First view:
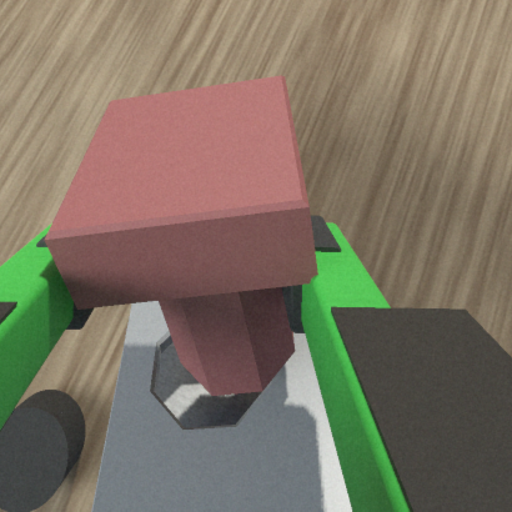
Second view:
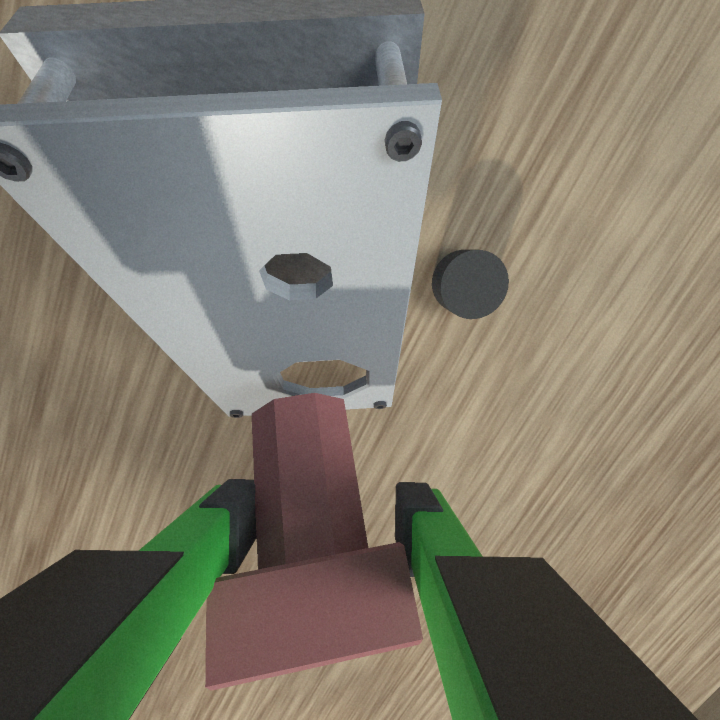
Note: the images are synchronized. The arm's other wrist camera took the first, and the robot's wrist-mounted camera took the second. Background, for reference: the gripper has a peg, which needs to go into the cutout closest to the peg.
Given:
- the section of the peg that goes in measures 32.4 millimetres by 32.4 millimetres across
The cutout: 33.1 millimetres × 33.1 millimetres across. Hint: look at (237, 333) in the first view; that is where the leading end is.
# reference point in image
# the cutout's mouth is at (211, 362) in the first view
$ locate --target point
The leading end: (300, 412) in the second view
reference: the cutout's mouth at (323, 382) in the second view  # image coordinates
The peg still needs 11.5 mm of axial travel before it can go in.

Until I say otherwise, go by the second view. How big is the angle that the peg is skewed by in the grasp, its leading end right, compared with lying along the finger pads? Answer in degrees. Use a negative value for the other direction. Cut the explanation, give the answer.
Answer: -11

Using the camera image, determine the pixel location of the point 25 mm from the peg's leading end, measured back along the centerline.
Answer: (307, 482)

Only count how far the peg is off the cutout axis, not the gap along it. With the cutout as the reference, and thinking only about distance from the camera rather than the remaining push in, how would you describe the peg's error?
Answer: Further from the camera than the target

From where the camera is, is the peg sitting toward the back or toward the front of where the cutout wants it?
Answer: back

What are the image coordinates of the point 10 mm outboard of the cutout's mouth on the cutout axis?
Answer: (323, 407)

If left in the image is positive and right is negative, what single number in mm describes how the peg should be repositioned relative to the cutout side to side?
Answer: -8 mm

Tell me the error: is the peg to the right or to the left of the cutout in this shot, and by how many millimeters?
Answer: To the left, 8 millimeters

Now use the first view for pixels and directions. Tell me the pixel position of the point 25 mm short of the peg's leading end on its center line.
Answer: (222, 275)

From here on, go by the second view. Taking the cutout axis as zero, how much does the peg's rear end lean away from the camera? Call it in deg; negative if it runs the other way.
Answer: -1

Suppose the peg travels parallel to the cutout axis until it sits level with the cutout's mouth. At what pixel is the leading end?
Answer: (301, 384)

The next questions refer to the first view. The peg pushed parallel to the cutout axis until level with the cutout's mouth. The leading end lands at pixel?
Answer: (239, 358)

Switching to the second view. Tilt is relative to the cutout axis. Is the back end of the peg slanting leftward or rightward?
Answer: It slants rightward.

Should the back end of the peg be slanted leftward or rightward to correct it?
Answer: It should be slanted leftward.

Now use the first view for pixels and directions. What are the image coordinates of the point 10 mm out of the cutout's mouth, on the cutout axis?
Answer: (208, 340)
